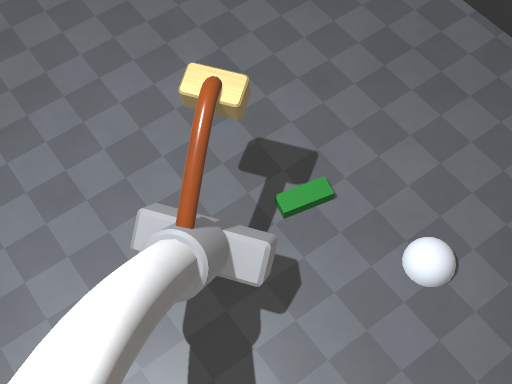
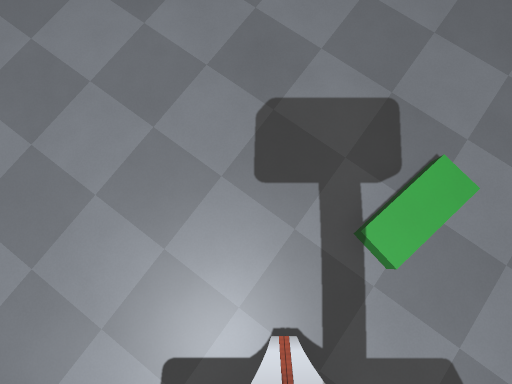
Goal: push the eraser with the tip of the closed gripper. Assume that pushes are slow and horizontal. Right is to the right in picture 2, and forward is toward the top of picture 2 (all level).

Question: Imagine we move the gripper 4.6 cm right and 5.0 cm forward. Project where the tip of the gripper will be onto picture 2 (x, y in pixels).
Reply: [384, 220]

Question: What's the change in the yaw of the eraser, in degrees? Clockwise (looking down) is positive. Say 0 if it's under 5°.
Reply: 6

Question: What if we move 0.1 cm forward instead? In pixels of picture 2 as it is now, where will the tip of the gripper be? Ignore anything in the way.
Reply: [283, 335]
